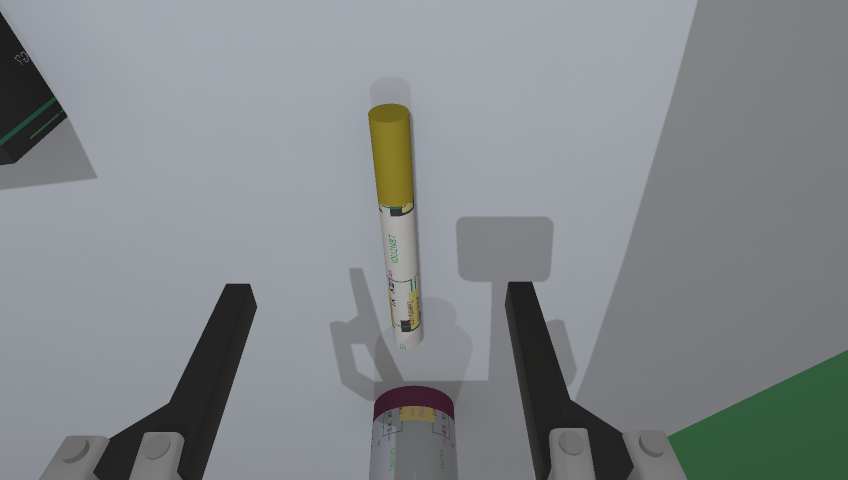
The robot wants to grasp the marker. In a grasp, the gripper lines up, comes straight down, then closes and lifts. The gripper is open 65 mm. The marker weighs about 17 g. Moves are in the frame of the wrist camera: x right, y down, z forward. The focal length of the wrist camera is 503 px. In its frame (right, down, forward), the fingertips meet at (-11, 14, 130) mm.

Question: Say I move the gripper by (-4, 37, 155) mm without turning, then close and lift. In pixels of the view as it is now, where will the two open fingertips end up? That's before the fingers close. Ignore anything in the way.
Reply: (340, 331) and (455, 330)

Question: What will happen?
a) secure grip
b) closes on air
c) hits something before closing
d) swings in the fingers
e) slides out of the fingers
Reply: a

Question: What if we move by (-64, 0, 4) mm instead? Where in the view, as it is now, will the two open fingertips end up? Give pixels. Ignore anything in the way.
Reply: (19, 294) and (264, 292)

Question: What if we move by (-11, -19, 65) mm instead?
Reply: (282, 228) and (450, 227)

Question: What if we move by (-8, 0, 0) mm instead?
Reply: (222, 295) and (475, 294)

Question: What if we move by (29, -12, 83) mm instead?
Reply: (389, 245) and (543, 244)

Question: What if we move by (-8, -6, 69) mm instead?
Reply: (292, 260) and (456, 259)

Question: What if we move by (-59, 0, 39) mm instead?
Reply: (117, 282) and (311, 281)

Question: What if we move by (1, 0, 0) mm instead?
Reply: (256, 295) and (508, 294)

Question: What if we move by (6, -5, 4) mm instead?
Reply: (280, 275) and (525, 273)
